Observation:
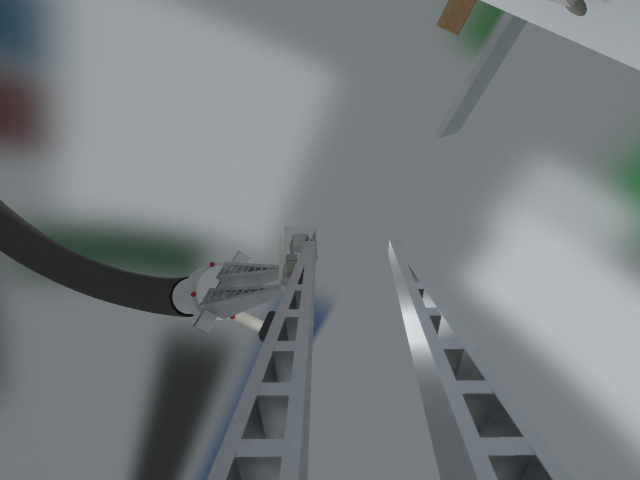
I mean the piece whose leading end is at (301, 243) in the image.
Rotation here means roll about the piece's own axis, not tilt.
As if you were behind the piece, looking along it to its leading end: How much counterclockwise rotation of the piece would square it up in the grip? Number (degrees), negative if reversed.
27
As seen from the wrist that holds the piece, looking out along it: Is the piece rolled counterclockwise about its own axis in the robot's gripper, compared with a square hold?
No
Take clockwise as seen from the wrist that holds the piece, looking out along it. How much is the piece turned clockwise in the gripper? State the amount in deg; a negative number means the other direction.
27
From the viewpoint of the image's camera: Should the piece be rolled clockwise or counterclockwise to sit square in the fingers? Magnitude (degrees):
Clockwise, 27°
